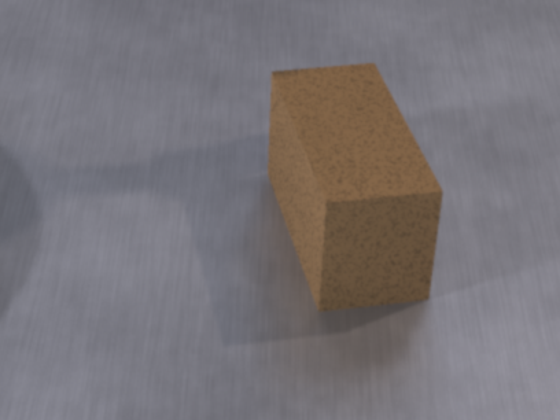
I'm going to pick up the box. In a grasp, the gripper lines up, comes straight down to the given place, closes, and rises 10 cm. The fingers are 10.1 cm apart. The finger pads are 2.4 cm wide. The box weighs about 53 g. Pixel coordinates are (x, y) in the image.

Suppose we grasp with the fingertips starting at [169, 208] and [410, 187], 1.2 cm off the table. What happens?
It's held firmly, and lifts cleanly.
